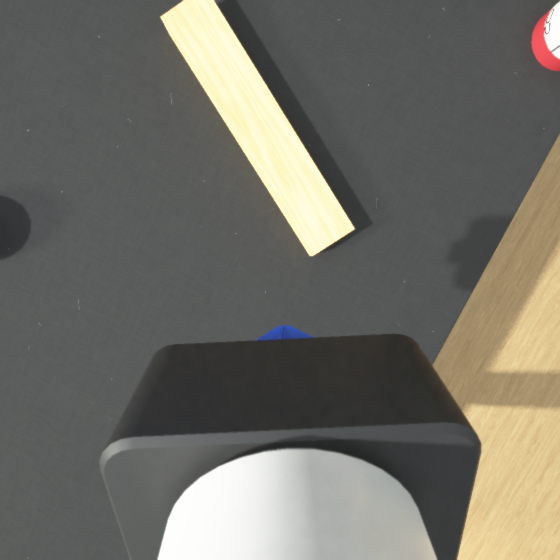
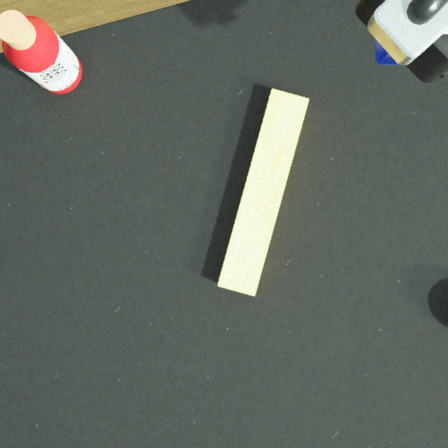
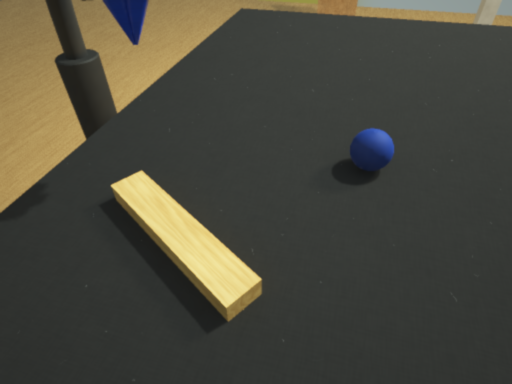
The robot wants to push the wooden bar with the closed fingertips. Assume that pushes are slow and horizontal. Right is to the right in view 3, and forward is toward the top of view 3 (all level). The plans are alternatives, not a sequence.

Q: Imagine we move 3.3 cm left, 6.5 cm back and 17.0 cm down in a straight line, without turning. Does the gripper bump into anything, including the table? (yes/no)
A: yes

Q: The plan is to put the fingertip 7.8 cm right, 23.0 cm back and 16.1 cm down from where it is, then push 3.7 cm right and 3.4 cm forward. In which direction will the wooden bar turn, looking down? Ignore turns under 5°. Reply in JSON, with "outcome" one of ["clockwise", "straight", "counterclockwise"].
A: {"outcome": "counterclockwise"}

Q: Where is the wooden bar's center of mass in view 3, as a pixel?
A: (177, 233)

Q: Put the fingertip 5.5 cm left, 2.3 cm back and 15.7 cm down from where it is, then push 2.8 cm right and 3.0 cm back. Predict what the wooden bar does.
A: It slides along with almost no turn.

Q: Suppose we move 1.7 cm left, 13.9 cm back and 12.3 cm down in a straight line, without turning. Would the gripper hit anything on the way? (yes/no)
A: no

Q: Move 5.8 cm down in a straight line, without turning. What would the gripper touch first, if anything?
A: Nothing

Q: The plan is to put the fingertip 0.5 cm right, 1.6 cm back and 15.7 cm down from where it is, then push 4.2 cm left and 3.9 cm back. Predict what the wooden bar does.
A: It slides, and turns counterclockwise by about 15° (seen from above).

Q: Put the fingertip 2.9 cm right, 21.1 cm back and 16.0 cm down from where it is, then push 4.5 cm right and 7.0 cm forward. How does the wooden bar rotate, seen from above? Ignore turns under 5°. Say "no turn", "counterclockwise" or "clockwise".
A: counterclockwise

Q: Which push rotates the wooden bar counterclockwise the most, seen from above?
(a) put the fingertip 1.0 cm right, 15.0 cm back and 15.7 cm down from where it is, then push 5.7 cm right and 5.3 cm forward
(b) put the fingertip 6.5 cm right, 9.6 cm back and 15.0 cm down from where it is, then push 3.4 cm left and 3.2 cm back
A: (b)
